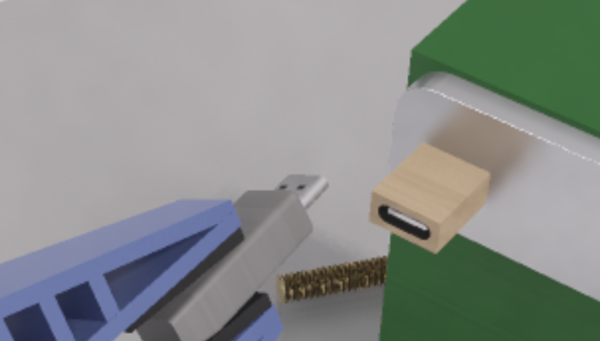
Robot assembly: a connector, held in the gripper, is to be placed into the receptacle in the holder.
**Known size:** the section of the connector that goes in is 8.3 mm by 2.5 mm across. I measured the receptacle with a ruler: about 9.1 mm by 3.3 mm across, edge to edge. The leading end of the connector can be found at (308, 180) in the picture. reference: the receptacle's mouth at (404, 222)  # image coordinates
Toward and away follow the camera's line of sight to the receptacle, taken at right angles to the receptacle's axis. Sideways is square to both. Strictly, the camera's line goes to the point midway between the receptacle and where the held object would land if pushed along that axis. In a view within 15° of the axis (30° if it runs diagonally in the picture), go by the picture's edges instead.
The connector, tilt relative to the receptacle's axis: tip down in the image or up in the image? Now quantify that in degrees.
Up, 3 deg
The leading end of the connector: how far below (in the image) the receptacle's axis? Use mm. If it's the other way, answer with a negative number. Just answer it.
-14.1
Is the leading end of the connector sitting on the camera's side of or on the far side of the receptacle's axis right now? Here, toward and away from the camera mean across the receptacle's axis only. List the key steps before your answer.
Tip at (308, 180), receptacle at (404, 222)
Gap along the axis ≈ 2.4 mm
Pushed straight in, it lands at (317, 172)
Its miss has a component of 28.7 px away from the camera
Scale that way ≈ 4.5 px/mm
Offset = 28.7 / 4.5 = 6.4 mm
Final answer: Far side
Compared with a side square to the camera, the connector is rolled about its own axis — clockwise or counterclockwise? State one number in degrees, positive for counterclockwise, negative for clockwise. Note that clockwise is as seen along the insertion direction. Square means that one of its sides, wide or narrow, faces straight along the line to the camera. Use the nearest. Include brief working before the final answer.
Across its tip, its midline runs from (304, 173) to (311, 187)
Square to the camera, that would run from (302, 174) to (314, 186)
So it's rolled about 32° clockwise
Final answer: -32
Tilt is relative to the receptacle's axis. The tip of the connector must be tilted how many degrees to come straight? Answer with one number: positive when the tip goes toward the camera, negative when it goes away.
-5°
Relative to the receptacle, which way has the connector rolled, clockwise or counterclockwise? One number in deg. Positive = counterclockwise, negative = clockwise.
+29
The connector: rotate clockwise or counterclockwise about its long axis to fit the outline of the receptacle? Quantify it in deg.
Clockwise, 29 deg
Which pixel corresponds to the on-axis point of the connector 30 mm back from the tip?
(186, 308)
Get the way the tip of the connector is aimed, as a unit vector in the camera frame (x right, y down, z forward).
[0.60, -0.65, 0.46]
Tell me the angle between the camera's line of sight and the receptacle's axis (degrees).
49 deg
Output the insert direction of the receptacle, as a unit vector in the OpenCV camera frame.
[0.61, -0.59, 0.53]
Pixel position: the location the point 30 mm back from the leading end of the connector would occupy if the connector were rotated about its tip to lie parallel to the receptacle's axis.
(184, 293)
